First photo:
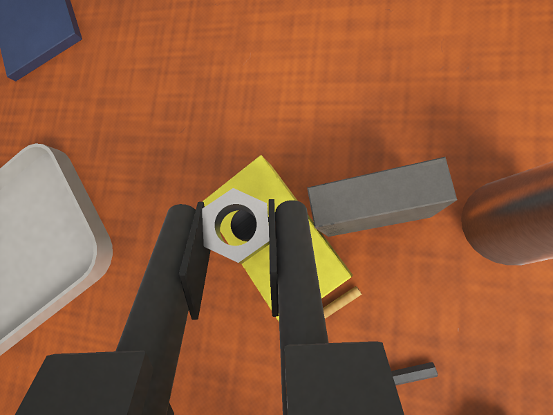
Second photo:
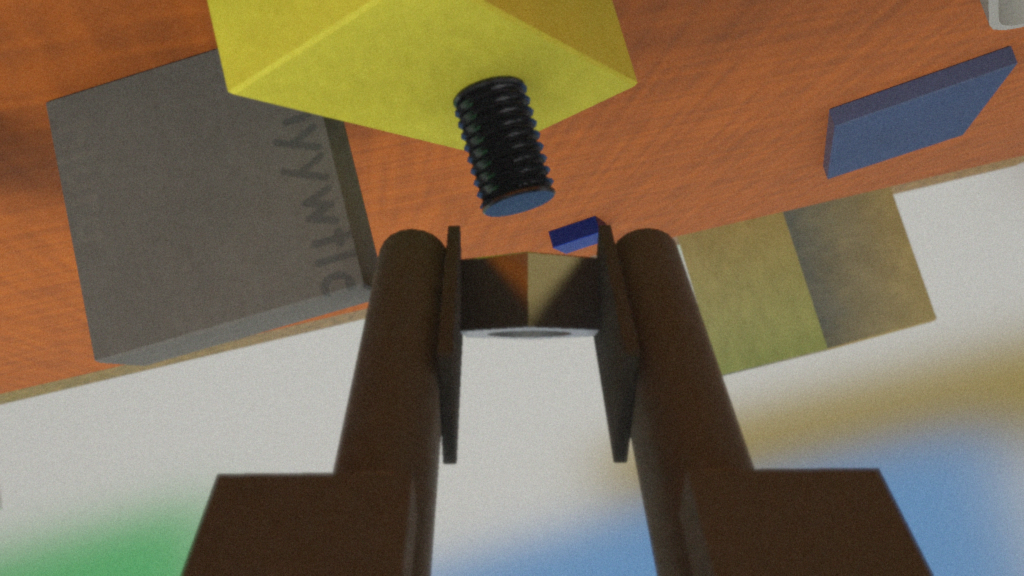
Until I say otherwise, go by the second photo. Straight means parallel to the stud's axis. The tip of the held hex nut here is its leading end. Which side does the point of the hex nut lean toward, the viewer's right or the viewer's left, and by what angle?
The viewer's right, 15°

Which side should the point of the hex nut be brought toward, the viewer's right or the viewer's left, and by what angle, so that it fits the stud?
The viewer's left, 15°

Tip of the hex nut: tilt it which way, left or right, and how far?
15° to the left

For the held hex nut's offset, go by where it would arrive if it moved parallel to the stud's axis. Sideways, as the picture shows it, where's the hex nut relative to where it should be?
Too far left

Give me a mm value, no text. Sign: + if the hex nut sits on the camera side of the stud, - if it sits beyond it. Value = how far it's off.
3.7

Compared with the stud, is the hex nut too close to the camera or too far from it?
Too close

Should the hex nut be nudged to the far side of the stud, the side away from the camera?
Yes
